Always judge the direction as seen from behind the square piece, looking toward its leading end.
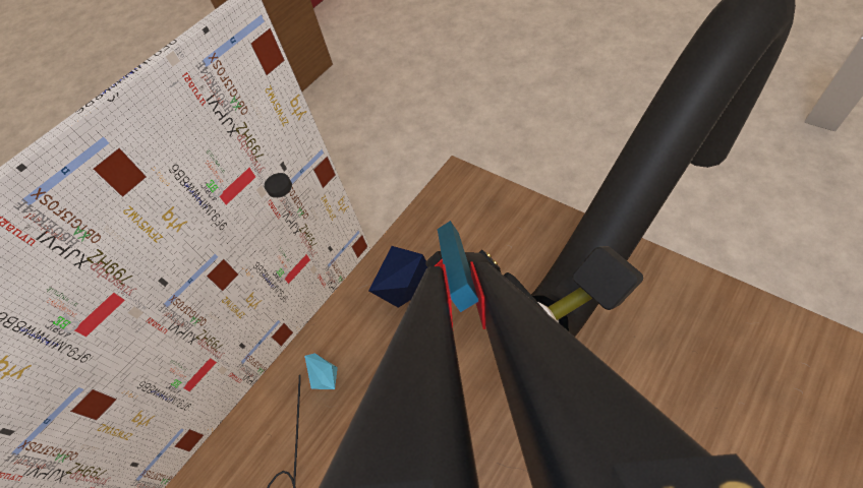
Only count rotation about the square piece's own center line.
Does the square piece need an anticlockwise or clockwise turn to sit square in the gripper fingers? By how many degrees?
clockwise, 29.2°

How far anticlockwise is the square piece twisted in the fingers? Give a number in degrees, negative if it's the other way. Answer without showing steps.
29.2
